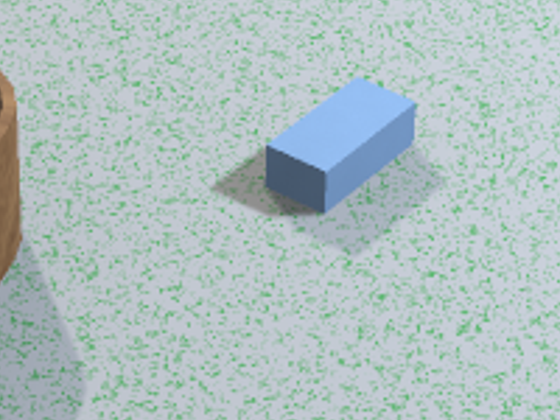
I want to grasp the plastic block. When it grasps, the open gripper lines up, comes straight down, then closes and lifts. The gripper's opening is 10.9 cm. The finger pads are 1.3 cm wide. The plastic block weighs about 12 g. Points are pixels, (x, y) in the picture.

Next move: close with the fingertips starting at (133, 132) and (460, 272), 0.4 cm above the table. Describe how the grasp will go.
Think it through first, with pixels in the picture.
Way in: clear.
The fingers overlap it by 1.1 cm from their tips.
Width at the pads: 2.0 cm
Once gripped, the pads press on it head-on.
Weight: about 12 g
Center of mass: (341, 144), 2.1 cm horizontally from the middle of where it's gripped
The pads can hold that.
Answer: It's held firmly, and lifts cleanly.
